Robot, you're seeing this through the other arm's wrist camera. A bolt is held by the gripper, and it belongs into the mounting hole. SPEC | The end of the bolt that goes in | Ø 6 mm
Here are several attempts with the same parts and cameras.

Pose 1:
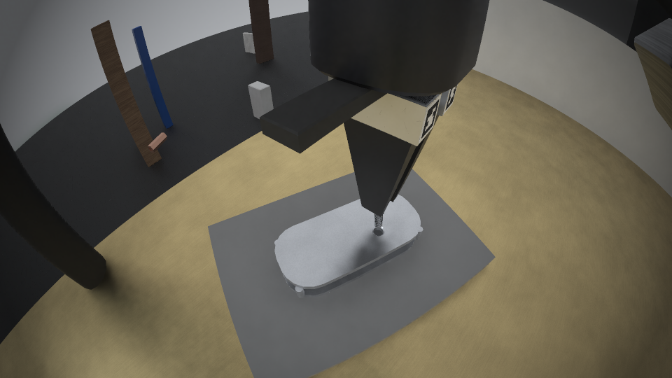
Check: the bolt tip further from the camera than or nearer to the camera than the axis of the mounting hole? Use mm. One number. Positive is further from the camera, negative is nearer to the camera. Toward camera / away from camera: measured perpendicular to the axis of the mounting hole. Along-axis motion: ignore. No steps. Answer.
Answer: 1.1
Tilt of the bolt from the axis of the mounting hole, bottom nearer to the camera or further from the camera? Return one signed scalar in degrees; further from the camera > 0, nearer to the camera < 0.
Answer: -6.6
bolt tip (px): (378, 224)
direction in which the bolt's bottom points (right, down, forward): [0.09, 0.79, 0.61]

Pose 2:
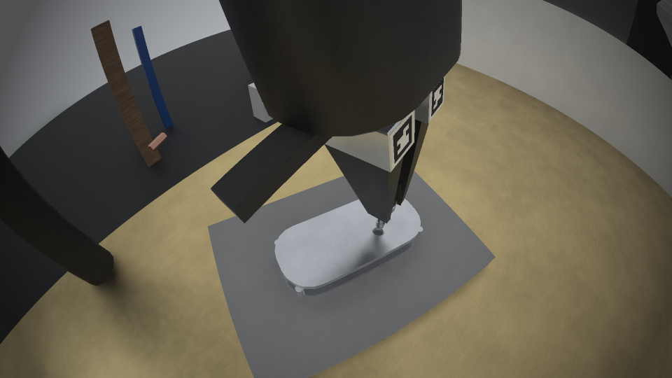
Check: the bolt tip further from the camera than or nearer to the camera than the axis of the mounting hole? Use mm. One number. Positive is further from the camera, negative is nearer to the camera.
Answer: 0.3
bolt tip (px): (379, 225)
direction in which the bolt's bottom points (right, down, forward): [-0.04, 0.64, 0.76]

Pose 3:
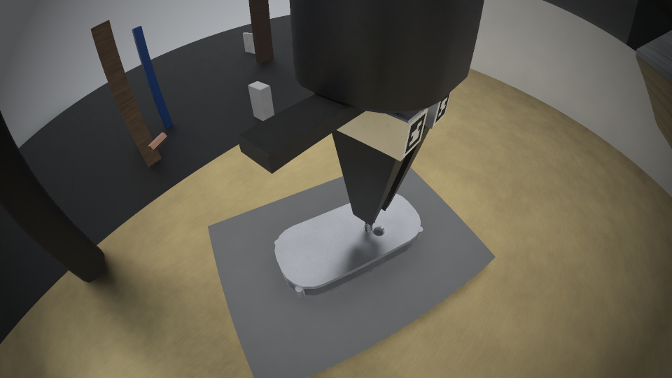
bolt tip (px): (367, 229)
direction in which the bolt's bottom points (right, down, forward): [-0.01, 0.69, 0.72]
